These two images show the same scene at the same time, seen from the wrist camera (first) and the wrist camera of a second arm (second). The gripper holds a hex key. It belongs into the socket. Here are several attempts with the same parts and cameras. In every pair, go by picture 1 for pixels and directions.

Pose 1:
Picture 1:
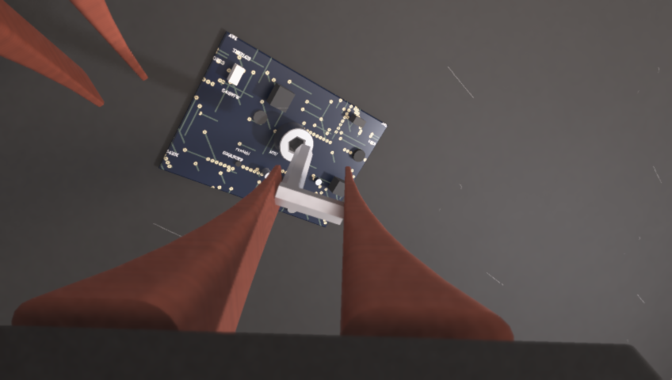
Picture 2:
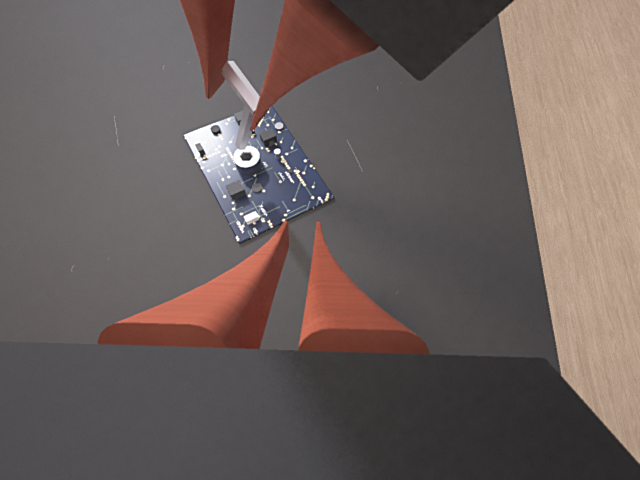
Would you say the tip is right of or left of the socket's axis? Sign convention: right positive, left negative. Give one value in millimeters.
-1.4
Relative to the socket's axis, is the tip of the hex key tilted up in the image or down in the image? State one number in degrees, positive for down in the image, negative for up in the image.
+8

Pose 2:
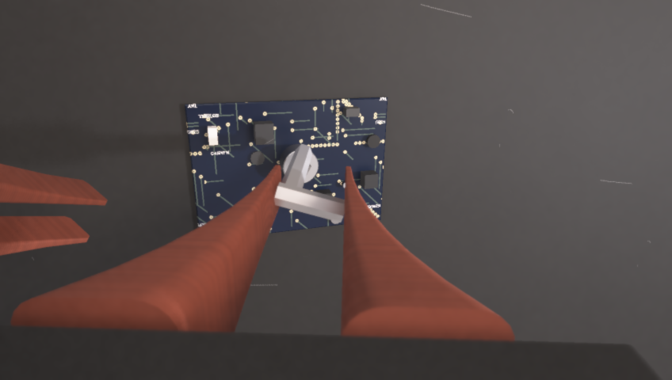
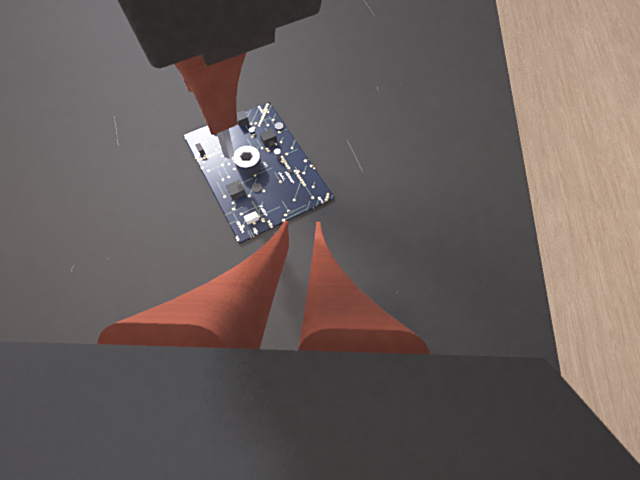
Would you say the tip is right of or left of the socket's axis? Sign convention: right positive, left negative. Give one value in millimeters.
-0.4

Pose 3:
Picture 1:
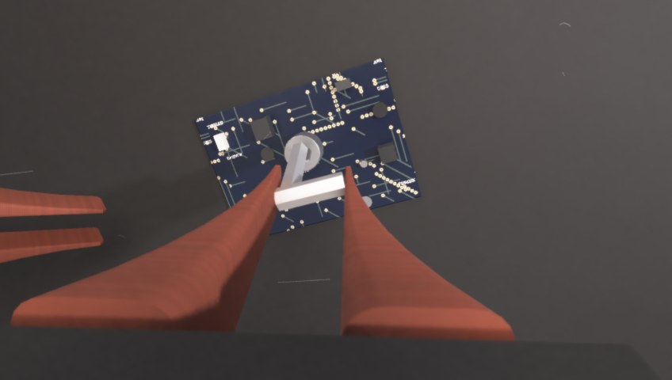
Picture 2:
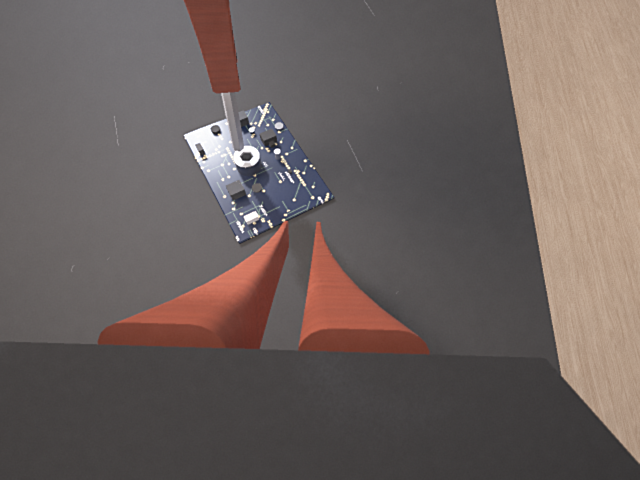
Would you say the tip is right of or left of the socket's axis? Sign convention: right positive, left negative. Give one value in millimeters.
+0.7
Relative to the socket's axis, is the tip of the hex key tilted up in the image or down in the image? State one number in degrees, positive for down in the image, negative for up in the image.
-4

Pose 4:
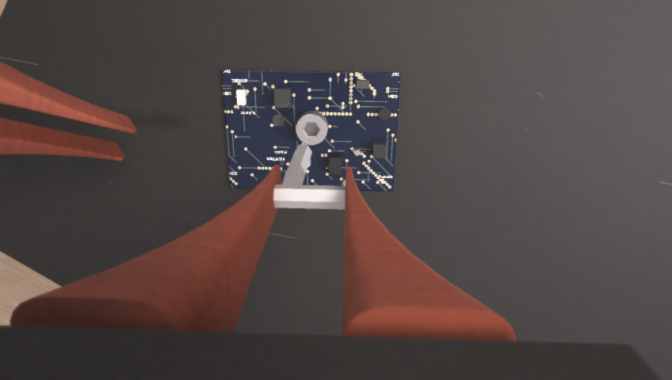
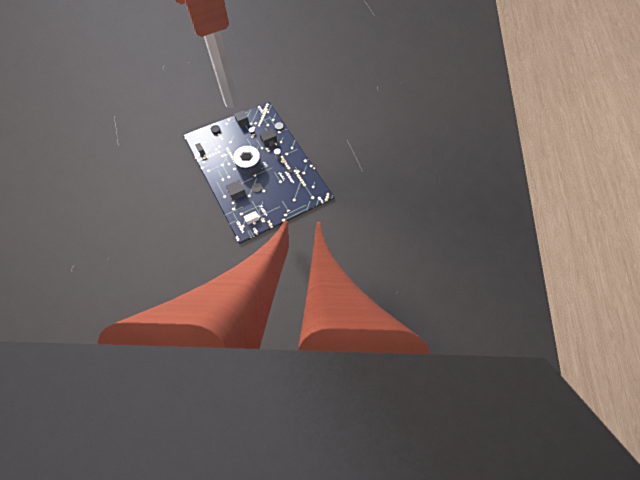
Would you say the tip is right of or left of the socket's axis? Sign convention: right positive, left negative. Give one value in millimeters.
0.0
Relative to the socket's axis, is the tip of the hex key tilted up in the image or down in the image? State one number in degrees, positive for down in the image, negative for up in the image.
0

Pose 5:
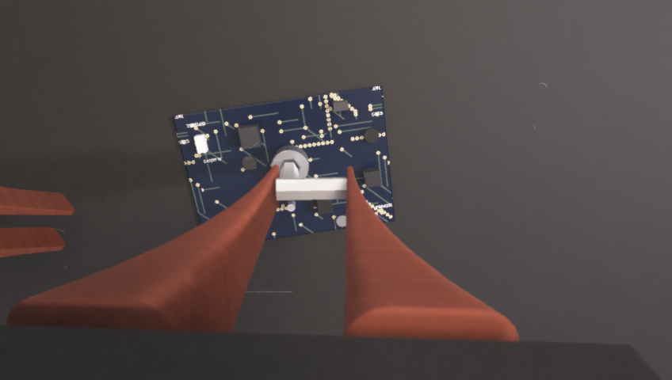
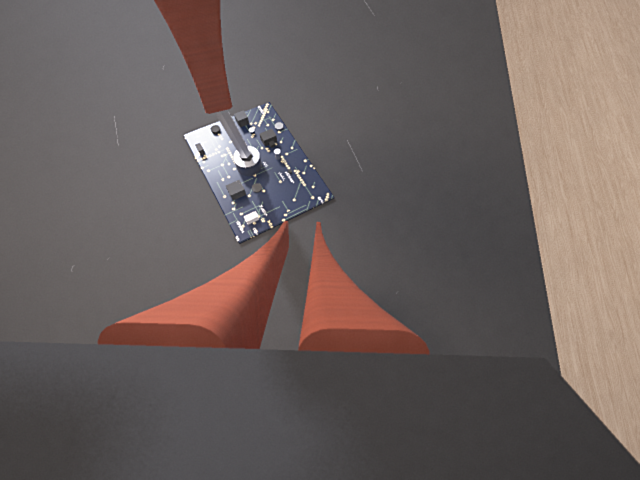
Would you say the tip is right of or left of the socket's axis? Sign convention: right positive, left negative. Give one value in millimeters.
-0.1
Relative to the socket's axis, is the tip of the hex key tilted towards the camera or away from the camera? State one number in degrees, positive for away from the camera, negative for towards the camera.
+10

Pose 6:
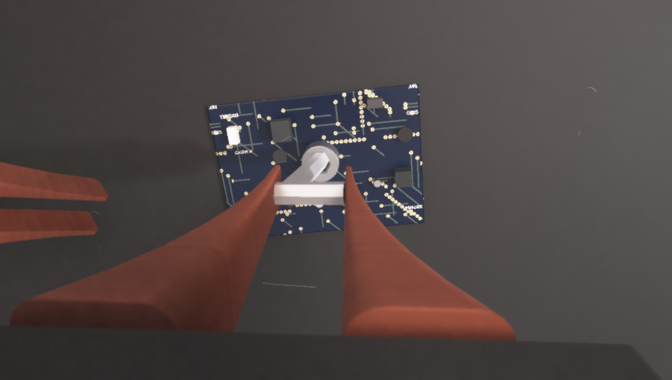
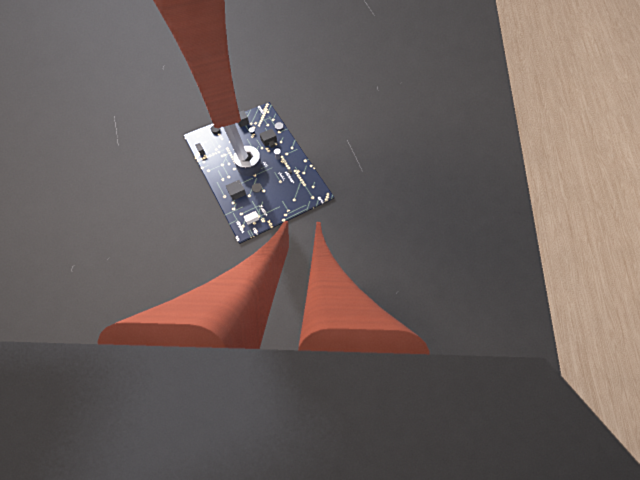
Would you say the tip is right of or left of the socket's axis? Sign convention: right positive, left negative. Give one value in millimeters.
0.0
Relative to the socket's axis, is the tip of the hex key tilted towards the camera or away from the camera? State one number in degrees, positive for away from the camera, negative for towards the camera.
+3
